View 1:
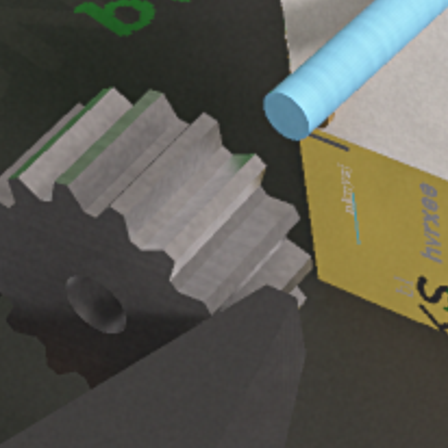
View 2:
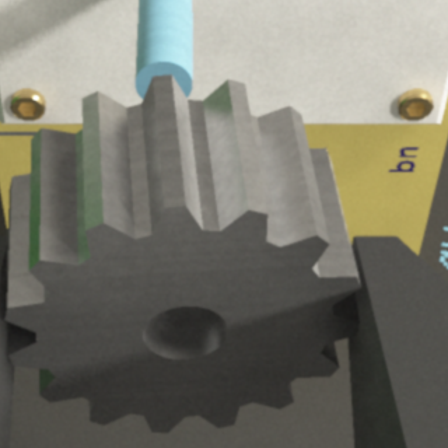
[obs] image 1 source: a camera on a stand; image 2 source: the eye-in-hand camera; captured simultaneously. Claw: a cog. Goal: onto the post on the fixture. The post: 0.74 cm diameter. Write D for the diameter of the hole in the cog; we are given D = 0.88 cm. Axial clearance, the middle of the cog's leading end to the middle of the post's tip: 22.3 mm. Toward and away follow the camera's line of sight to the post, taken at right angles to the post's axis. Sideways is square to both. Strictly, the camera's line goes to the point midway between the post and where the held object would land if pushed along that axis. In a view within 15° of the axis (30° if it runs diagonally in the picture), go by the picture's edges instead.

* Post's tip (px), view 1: [286, 116]
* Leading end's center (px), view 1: [185, 212]
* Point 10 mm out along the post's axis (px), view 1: [239, 158]
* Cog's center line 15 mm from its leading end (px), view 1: [114, 286]
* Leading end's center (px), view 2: [172, 205]
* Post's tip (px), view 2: [163, 84]
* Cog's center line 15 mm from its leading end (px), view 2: [182, 306]
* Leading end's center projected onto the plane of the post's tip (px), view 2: [173, 80]
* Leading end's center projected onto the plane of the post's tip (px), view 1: [293, 114]
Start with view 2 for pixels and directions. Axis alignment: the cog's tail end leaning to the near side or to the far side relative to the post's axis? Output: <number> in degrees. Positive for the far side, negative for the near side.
0
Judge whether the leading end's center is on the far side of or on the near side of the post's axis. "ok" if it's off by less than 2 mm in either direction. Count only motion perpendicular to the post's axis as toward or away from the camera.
ok
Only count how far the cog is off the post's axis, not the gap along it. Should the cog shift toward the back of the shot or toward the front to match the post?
Toward the back
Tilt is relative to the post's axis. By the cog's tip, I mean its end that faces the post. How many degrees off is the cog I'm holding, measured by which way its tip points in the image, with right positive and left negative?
-4°
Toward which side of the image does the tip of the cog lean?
Left
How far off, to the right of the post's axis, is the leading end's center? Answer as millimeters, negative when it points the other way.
1
